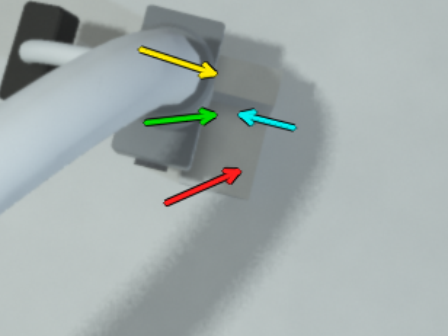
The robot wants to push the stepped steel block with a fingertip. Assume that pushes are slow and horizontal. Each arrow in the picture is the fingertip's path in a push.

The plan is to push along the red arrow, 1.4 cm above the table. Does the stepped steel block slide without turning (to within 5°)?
No.

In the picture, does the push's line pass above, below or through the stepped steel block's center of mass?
Below it

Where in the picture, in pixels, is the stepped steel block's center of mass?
[233, 110]

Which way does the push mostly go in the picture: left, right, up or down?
right

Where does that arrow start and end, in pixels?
From [166, 202] to [237, 171]
